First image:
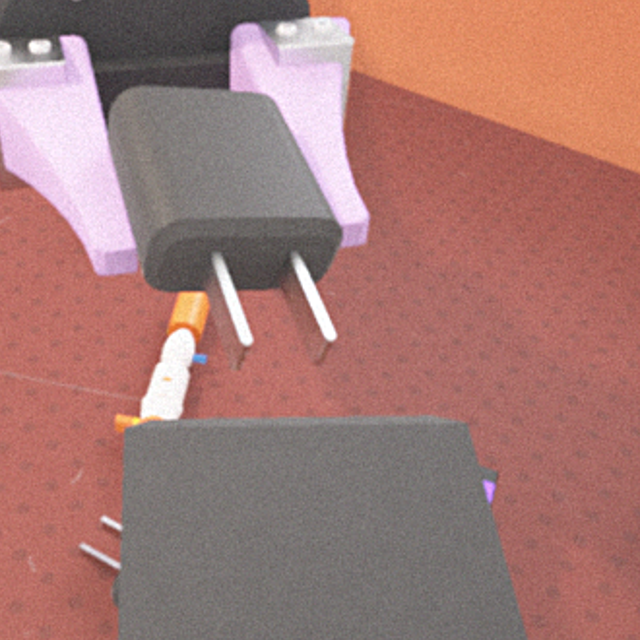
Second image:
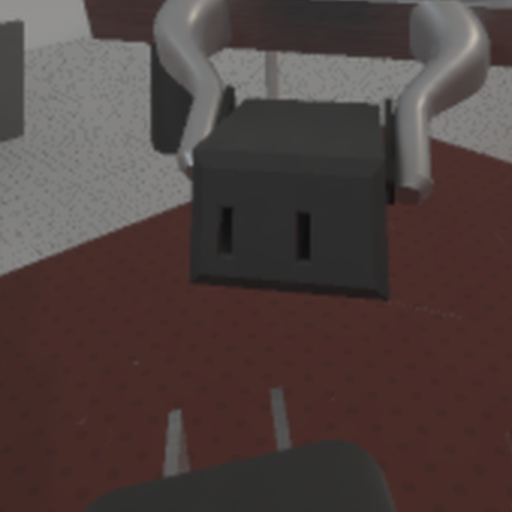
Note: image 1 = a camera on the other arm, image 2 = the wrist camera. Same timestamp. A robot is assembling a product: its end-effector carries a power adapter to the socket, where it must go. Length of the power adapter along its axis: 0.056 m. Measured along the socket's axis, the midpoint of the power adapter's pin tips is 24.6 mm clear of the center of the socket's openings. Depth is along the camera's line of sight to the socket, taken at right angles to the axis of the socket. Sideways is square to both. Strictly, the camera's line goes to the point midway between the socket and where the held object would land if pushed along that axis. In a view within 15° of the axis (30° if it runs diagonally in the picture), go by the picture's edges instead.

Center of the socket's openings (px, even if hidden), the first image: (313, 462)
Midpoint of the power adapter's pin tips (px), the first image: (284, 355)
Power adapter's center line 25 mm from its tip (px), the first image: (237, 235)
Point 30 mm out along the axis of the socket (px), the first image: (285, 258)
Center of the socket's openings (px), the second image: (264, 234)
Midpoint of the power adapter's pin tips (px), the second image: (230, 426)
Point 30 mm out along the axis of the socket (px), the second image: (231, 315)
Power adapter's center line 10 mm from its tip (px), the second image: (232, 483)
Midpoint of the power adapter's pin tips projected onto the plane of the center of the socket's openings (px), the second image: (258, 335)
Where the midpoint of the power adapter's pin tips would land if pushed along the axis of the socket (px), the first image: (304, 518)
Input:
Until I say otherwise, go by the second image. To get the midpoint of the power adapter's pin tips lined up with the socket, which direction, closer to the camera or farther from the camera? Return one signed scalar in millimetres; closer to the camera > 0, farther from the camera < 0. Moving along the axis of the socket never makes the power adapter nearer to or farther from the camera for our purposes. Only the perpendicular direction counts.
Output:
13
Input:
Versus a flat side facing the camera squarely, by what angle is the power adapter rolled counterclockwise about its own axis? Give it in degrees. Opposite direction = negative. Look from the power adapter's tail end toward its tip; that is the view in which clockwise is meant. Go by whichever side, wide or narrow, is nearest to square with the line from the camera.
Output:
7
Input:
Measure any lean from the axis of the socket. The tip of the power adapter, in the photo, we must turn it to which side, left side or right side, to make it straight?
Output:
right
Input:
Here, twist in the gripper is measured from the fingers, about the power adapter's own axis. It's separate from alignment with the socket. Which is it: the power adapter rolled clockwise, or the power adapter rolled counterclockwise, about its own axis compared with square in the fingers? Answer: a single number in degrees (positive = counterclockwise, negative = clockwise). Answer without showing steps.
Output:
10
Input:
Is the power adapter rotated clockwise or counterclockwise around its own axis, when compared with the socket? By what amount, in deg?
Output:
11° counterclockwise
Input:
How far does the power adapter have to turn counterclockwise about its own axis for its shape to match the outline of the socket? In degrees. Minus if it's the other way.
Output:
-11
